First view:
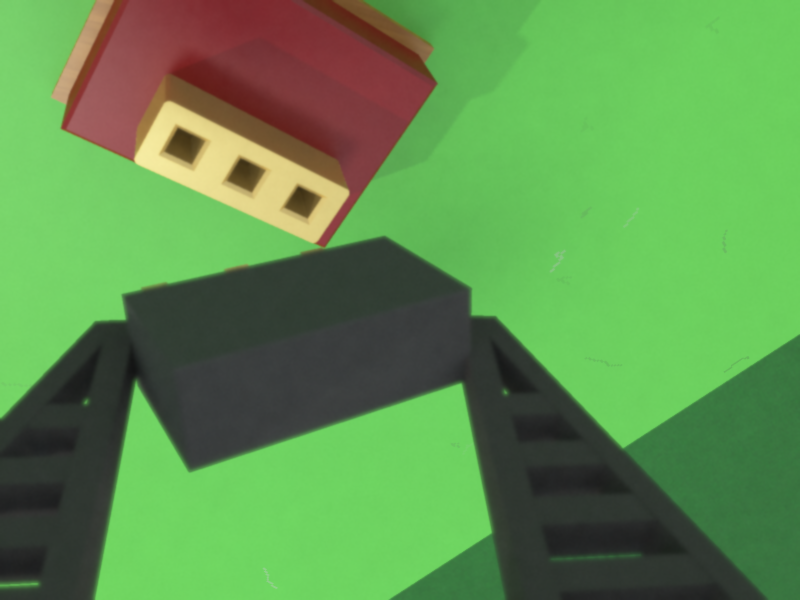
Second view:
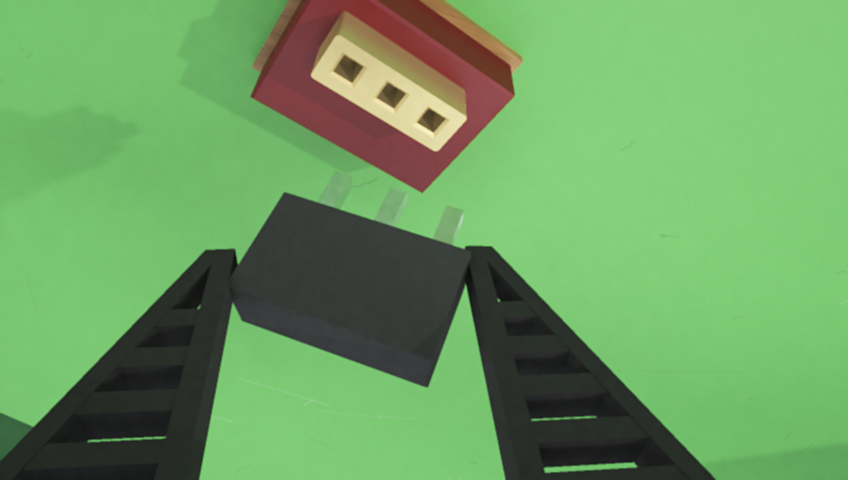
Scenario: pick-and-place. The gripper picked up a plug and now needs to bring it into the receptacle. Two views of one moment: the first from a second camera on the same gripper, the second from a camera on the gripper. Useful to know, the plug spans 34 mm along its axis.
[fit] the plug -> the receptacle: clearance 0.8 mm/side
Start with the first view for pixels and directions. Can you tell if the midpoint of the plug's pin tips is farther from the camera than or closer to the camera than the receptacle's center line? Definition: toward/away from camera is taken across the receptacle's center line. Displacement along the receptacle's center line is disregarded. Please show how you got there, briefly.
The first view: leading end at [236, 277], receptacle at [246, 177]
The second view: leading end at [398, 195], receptacle at [390, 97]
Let g be the gap along the axis, d the offset away from the first view's camera, and s the offset to the right in the first view
s ≈ -3.6 mm
In the first view it looks 14.2 mm out along the axis: 0.47 g + 0.88 d + 0.02 s = 14.2
In the second view it looks 19.0 mm out along the axis: 0.53 g - 0.84 d + 0.11 s = 19.0
Solving: g = 33.7 mm, d = -1.8 mm
So: Closer
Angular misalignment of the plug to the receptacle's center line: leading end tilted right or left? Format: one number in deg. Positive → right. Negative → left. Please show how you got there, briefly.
Leading end at [236, 277]
30 mm back along its center line: [326, 363]
If it were straight, that would be at [252, 420]
The difference has a component of 80.1 px right
At about 8.53 px/mm, that's 80.1 / 8.53 = 9.4 mm
Its tail end leans asin(9.4 / 30) = 18° that way, so its leading end points left
So: -18
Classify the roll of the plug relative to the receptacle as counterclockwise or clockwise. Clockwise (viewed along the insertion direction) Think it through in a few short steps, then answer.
Across its leading end, its midline runs from [142, 299] to [321, 258]
Matched to the receptacle, that would run from [149, 248] to [312, 303]
So it's rolled about 31° counterclockwise
So: Counterclockwise
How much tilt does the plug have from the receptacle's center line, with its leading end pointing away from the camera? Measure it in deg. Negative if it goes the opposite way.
+11
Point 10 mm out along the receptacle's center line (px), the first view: [250, 204]
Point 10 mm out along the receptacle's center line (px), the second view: [388, 120]
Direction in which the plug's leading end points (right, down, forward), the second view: [0.34, -0.77, 0.53]
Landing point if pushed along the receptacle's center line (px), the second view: [405, 104]
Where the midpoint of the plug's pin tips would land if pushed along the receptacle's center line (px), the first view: [224, 170]
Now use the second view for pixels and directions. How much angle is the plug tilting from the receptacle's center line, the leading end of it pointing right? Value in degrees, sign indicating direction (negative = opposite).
+17
